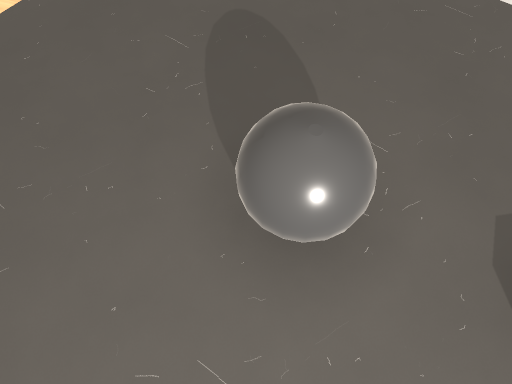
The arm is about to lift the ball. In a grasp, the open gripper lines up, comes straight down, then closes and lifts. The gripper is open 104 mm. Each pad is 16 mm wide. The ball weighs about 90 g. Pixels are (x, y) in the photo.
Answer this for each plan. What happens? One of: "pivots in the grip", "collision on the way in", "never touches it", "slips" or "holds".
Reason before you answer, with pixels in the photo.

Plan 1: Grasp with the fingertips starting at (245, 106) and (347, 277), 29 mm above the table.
Way in: clear.
The fingers overlap it by 37 mm from their tips.
Width at the pads: 65 mm
Once gripped, the pads press on it head-on.
Weight: about 90 g
Center of mass: (304, 173), 7 mm horizontally from the middle of where it's gripped
The pads can hold that.
Answer: holds
